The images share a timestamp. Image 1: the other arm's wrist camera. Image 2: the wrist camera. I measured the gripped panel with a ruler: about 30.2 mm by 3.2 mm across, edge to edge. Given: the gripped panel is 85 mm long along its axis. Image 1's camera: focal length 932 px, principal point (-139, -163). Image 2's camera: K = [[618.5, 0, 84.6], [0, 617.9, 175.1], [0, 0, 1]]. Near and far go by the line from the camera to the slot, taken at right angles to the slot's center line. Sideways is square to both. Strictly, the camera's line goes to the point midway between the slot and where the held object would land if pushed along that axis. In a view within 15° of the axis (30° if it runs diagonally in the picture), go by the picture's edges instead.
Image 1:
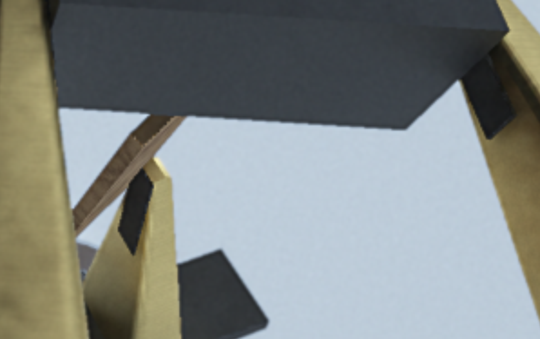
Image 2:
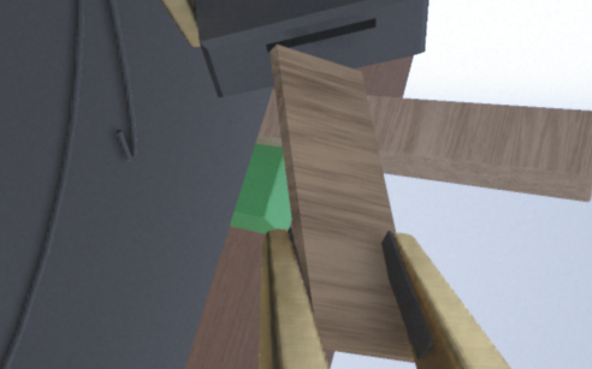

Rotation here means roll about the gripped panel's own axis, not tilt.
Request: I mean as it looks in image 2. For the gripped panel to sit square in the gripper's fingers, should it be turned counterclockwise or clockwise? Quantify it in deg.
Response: 22° counterclockwise
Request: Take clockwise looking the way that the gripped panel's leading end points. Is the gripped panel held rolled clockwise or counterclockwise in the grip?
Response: clockwise
